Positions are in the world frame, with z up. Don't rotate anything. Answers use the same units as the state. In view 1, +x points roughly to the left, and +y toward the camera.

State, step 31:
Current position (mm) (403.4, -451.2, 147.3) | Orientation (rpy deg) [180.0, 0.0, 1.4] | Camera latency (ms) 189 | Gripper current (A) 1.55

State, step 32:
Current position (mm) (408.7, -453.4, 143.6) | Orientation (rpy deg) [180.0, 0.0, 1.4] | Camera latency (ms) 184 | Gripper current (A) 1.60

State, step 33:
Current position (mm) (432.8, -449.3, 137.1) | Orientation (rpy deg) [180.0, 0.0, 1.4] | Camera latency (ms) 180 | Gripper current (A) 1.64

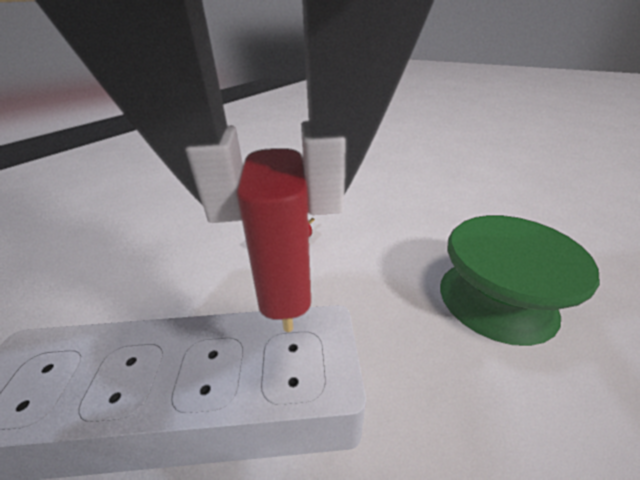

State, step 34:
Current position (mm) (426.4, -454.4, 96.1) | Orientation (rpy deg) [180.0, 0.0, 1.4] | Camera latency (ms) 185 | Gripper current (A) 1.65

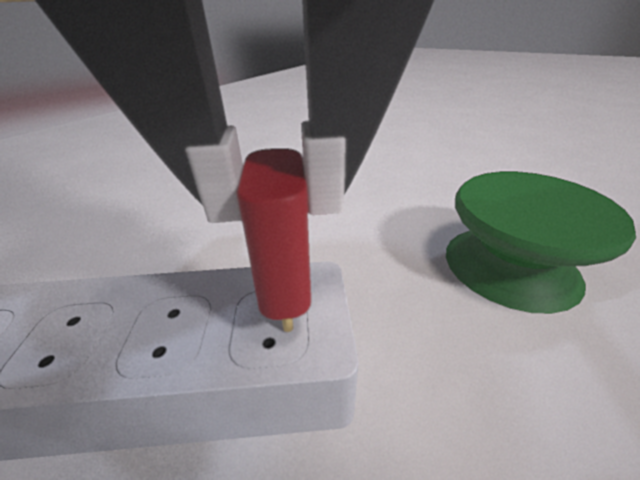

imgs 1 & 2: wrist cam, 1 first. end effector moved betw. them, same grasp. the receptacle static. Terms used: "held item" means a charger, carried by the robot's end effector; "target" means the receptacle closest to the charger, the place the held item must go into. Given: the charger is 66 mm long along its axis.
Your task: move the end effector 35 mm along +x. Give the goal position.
(461.4, -454.4, 96.1)

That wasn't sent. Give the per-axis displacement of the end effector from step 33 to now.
(-6.4, -5.1, -41.0)
